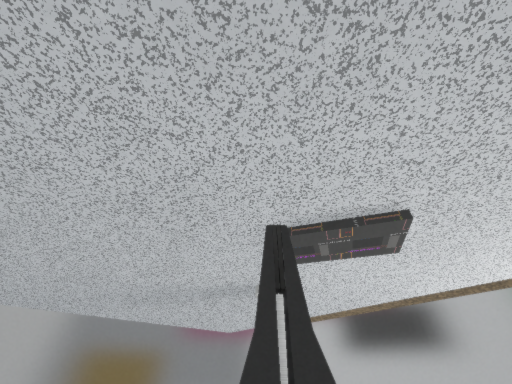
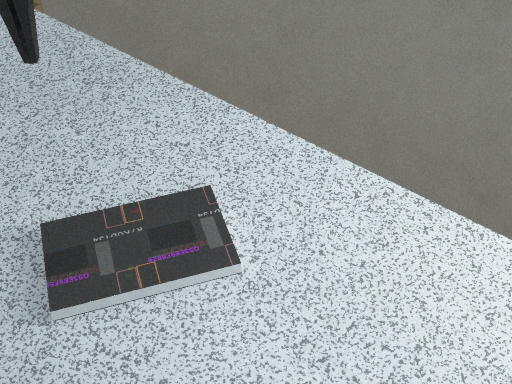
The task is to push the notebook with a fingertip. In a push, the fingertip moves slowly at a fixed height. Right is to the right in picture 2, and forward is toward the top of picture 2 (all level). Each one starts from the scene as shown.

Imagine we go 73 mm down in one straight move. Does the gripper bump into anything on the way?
No.

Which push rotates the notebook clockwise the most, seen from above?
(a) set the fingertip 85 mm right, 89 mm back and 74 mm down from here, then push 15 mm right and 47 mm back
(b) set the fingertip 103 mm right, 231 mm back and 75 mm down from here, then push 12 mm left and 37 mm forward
(b)

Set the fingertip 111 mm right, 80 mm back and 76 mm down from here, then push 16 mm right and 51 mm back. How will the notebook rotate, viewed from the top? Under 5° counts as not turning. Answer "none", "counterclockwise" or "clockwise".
clockwise

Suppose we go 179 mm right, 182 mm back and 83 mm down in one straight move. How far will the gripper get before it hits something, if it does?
About 224 mm

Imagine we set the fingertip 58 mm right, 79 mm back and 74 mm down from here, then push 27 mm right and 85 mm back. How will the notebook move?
It slides, and turns counterclockwise by about 20° (seen from above).

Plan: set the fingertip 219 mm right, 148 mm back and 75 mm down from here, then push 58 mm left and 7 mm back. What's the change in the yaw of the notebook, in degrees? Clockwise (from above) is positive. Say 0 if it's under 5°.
0

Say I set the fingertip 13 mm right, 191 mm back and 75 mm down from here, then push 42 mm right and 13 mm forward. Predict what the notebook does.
It slides along with almost no turn.

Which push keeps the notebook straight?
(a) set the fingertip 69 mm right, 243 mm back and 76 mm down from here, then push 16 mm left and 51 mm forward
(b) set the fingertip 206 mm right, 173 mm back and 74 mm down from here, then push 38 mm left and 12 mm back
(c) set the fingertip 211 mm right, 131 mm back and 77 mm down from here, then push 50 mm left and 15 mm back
(c)

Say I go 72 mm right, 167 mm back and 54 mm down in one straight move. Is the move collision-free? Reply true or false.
true

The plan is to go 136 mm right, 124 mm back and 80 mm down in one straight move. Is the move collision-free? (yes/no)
no
